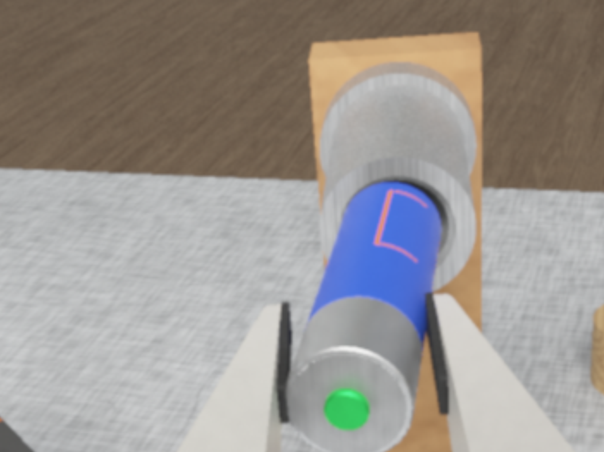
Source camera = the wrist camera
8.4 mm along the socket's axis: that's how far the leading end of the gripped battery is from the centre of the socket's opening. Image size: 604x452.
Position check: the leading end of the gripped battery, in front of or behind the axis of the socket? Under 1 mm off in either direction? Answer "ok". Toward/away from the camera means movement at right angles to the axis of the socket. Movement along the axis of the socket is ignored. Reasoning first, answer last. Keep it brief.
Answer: Tip at (391, 227), socket at (396, 230)
Gap along the axis ≈ 8.4 mm
Pushed straight in, it lands at (391, 205)
Its miss has a component of 25.2 px toward the viewer
Scale that way ≈ 6.05 px/mm
Offset = 25.2 / 6.05 = 4.2 mm
So: In front
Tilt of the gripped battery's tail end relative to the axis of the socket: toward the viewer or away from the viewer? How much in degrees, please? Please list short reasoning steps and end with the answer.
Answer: Tip at (391, 227)
50 mm back along its center line: (347, 406)
If it were straight, that would be at (389, 414)
The difference has a component of 6.0 px toward the viewer
At about 7.74 px/mm, that's 6.0 / 7.74 = 0.8 mm
Its tail end leans asin(0.8 / 50) = 1° that way, so its tip points away from the viewer
So: Toward, 1 degree
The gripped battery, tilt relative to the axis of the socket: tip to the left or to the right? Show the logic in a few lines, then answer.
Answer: Tip at (391, 227)
50 mm back along its center line: (347, 406)
If it were straight, that would be at (389, 414)
The difference has a component of 41.5 px to the left
At about 9.23 px/mm, that's 41.5 / 9.23 = 4.5 mm
Its tail end leans asin(4.5 / 50) = 5° that way, so its tip points to the right
So: Right
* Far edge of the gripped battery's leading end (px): (391, 272)
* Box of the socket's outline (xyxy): [345, 182, 448, 276]
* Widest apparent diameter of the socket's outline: 104 px
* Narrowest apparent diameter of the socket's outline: 94 px
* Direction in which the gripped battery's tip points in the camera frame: [0.21, -0.47, 0.86]
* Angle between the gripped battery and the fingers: 9 degrees
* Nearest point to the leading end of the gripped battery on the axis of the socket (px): (396, 253)
